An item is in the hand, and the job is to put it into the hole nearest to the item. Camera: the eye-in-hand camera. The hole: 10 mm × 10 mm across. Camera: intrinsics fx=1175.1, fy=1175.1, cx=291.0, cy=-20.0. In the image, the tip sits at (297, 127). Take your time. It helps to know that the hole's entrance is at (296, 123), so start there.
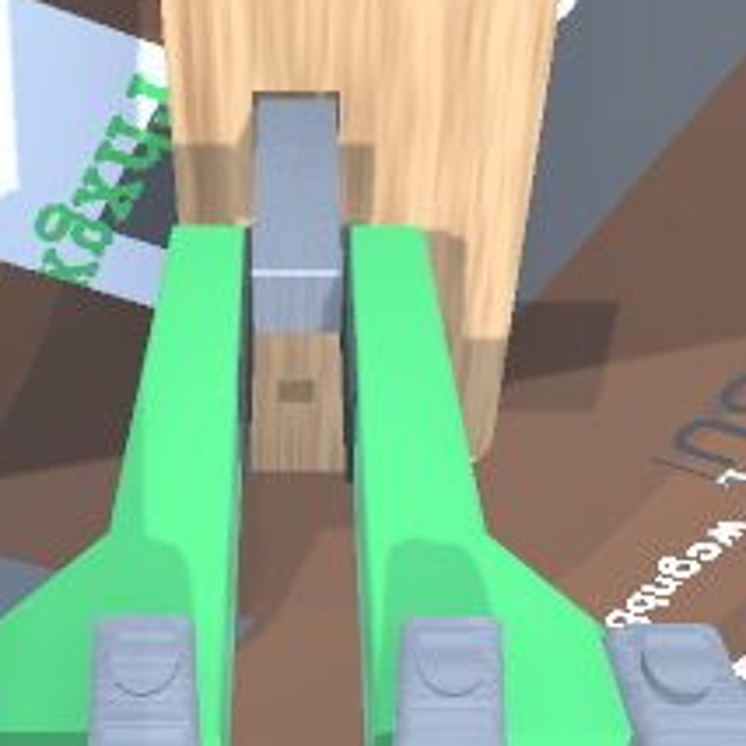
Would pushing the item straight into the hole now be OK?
Yes. It's lined up and straight, so guide it straight in.
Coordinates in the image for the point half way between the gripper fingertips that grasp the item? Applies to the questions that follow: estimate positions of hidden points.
(297, 275)
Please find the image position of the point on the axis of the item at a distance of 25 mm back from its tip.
(297, 296)
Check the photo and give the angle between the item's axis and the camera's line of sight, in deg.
41 degrees
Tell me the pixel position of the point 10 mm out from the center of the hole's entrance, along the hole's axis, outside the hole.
(295, 184)
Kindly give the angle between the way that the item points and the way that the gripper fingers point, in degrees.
0 degrees
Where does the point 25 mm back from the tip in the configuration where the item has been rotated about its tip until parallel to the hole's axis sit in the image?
(296, 298)
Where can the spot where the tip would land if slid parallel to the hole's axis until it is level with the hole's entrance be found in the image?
(297, 120)
